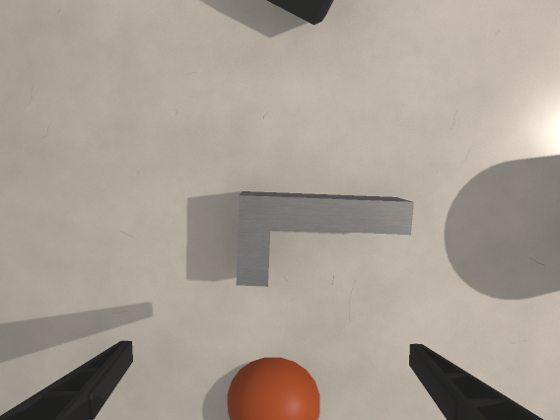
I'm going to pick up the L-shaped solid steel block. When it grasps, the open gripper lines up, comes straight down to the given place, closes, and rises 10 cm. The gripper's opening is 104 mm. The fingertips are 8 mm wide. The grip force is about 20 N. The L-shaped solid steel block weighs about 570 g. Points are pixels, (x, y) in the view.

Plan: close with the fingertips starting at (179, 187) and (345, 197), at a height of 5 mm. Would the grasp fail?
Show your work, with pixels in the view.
Way in: a finger hits the L-shaped solid steel block at (353, 208).
Answer: Yes
